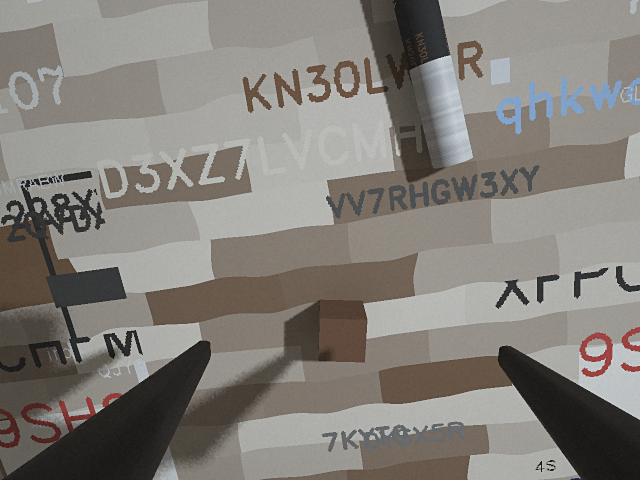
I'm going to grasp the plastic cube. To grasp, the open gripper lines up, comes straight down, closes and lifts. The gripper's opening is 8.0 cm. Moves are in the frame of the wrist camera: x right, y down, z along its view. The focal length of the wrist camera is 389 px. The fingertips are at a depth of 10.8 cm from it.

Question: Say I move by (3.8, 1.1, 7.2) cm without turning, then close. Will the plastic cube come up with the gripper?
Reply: No

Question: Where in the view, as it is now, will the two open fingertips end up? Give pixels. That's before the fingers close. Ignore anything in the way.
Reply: (337, 328) and (509, 331)

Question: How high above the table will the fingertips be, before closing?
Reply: 0.9 cm

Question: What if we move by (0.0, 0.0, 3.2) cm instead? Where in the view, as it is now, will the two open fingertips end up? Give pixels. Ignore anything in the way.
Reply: (234, 324) and (457, 328)

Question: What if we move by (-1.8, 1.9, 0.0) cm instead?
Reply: (145, 417) and (433, 422)

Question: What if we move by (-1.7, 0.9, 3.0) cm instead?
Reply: (186, 350) and (411, 354)

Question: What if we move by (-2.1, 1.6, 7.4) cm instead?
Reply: (210, 338) and (381, 341)
